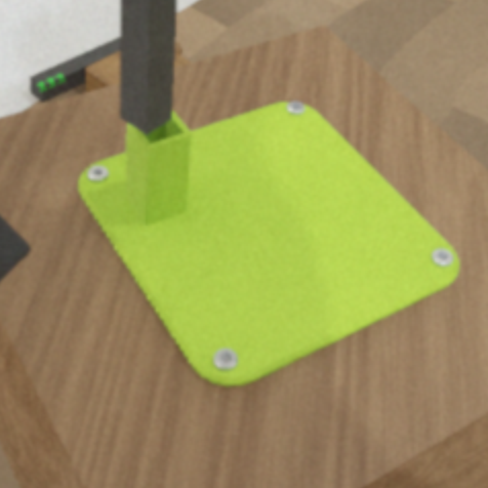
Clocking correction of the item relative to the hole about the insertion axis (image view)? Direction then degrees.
CW 19 deg

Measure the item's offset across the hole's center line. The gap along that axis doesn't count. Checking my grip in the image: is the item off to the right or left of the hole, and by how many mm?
Left, 2.7 mm

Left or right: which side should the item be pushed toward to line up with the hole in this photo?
right

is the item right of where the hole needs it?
no

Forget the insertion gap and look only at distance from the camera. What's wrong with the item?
Too close to the camera.

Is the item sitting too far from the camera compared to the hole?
No

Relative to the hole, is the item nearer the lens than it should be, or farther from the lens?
Nearer
